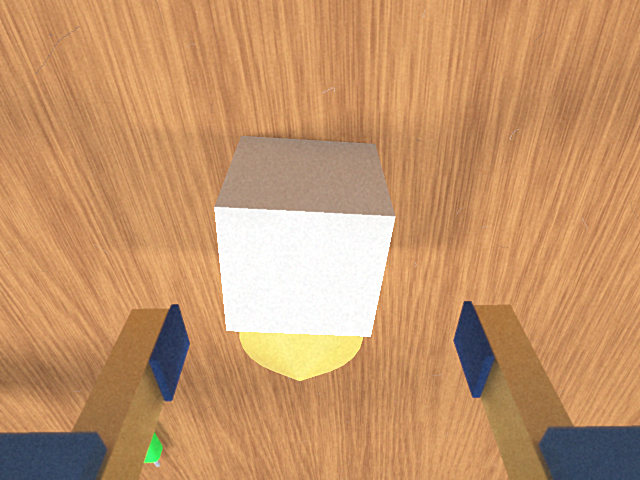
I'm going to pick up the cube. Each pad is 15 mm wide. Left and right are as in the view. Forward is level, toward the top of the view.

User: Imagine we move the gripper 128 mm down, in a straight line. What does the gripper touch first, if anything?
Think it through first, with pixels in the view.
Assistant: Path of the gripper's tip: [321, 322] to [319, 134]
Height above the table: 115 mm to -13 mm
After 51 mm, a finger hits the cube at [219, 234].
Answer: The cube

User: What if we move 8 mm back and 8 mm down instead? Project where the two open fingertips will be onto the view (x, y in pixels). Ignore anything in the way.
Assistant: [197, 321] and [444, 318]

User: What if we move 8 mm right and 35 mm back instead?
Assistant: [231, 400] and [461, 397]

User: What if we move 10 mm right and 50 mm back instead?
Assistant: [242, 425] and [457, 423]

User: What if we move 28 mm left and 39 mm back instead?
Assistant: [121, 408] and [347, 405]

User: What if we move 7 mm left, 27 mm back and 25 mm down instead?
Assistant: [197, 322] and [402, 319]

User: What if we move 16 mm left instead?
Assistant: [125, 323] and [397, 320]

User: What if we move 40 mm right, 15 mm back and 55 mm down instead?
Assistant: [331, 245] and [514, 243]
